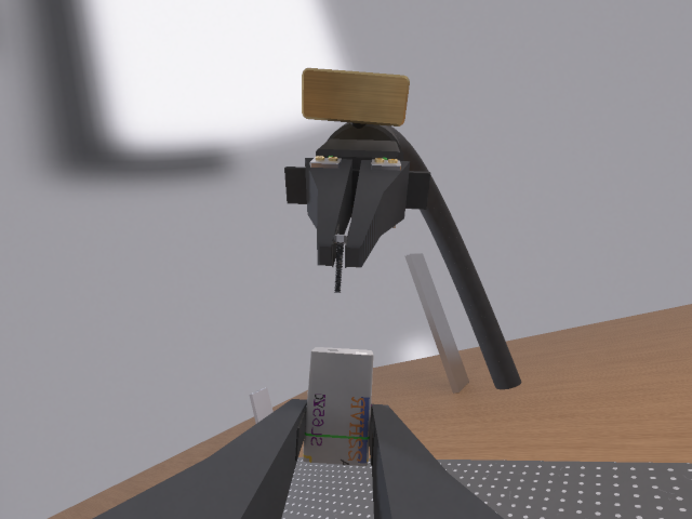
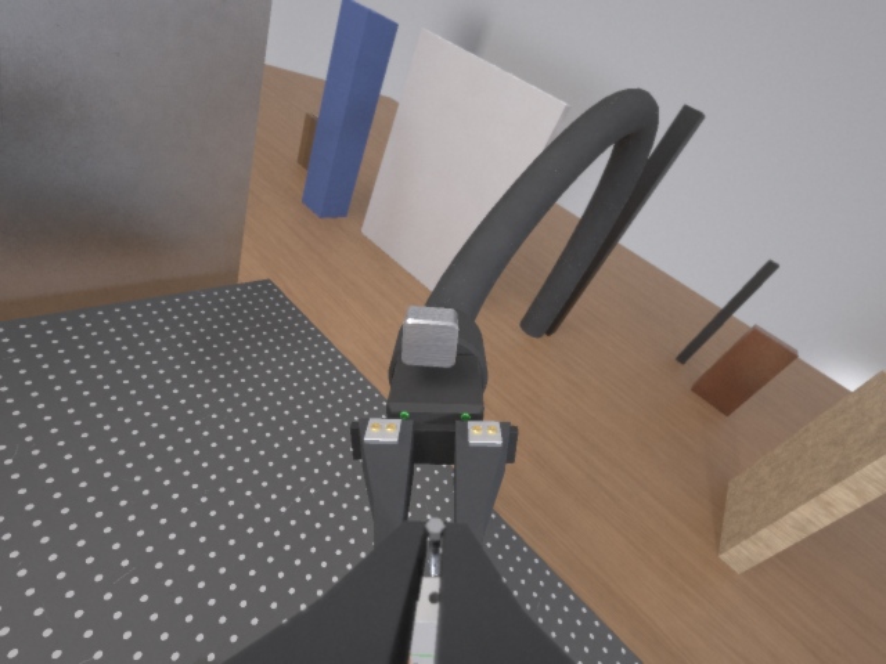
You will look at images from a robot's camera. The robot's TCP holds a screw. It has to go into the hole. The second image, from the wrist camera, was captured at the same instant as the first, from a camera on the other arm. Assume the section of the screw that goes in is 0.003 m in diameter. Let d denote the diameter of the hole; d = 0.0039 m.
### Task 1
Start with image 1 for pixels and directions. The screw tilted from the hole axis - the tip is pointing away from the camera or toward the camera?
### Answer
Away

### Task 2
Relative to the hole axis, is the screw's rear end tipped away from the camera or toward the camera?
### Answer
Toward

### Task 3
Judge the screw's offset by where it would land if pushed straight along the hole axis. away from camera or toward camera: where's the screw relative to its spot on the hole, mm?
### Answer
away from camera, 1.9 mm

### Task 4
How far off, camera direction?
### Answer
1.9 mm too far from the camera.

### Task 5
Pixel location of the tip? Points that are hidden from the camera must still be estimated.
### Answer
(337, 293)

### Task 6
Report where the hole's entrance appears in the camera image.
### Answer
(333, 350)

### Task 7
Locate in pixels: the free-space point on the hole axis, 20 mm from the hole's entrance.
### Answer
(336, 294)

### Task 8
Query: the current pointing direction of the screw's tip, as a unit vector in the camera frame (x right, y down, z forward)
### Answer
[-0.05, 0.99, -0.10]

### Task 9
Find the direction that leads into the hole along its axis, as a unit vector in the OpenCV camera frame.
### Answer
[-0.06, 0.99, -0.15]

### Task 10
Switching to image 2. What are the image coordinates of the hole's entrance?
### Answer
(434, 597)

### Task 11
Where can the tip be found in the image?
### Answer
(434, 571)

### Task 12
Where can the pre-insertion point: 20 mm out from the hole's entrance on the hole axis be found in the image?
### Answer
(434, 566)

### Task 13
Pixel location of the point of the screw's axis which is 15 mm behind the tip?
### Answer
(434, 540)

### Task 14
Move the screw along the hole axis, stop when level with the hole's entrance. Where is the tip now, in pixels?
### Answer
(433, 604)

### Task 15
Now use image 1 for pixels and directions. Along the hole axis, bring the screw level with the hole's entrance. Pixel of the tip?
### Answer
(333, 349)

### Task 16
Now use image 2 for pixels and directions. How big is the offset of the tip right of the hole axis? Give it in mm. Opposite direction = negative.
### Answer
-0.2
